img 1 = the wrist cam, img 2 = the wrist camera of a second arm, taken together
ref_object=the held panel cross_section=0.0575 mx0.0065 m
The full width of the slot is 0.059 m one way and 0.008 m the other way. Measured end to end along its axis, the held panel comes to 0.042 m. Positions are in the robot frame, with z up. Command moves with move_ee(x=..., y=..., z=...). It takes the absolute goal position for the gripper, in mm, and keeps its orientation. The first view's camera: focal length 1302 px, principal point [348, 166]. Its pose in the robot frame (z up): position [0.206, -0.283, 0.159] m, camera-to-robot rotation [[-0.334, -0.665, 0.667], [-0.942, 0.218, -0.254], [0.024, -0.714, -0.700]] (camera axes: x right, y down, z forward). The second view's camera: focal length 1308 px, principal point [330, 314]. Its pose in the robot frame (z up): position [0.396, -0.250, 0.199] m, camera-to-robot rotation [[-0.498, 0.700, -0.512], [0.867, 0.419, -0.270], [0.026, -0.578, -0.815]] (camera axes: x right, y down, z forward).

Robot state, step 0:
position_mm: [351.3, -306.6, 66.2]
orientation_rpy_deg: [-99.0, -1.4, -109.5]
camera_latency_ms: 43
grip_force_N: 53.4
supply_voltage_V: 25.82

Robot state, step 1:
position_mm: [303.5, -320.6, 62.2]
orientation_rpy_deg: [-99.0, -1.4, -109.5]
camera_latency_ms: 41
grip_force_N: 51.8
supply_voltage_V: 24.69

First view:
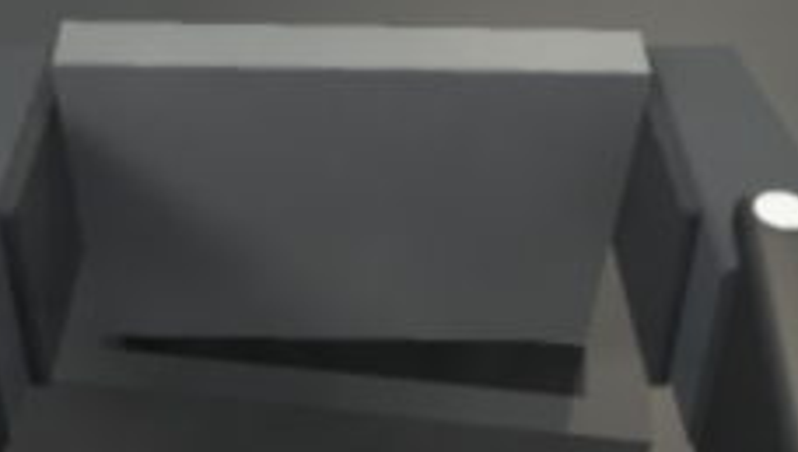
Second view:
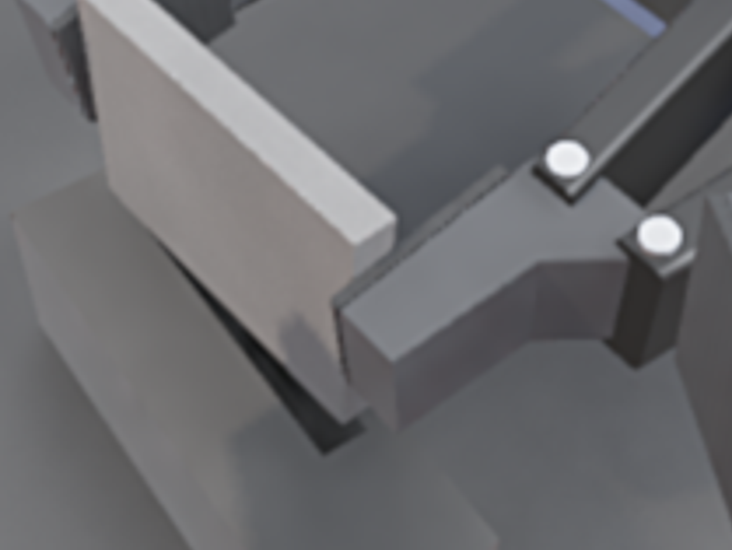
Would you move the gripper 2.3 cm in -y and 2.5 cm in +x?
move_ee(x=328.5, y=-343.6, z=62.2)

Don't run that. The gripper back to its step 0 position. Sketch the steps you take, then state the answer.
Now at [303.5, -320.6, 62.2]
Move by [47.8, 14.0, 4.0]
x: 303.5 + 47.8 = 351.3
y: -320.6 + 14.0 = -306.6
z: 62.2 + 4.0 = 66.2
So: move_ee(x=351.3, y=-306.6, z=66.2)

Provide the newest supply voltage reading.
24.69 V
